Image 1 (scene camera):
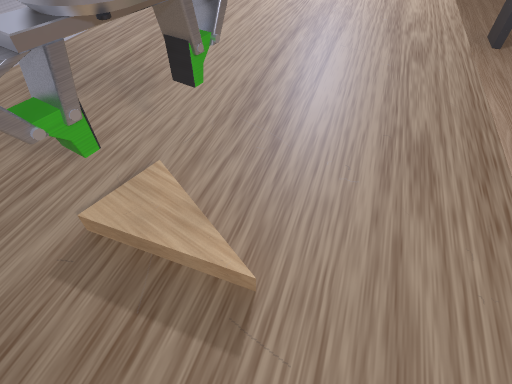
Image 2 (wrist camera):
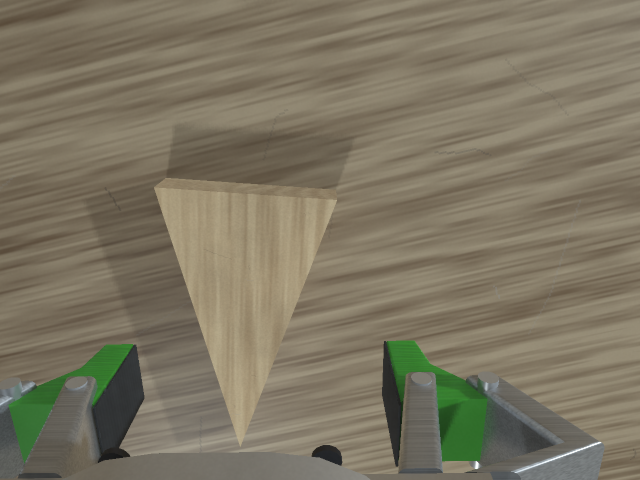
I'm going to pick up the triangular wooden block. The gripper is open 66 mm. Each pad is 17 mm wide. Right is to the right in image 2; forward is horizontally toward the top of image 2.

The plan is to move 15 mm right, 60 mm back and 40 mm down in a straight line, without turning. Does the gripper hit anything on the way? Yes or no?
No
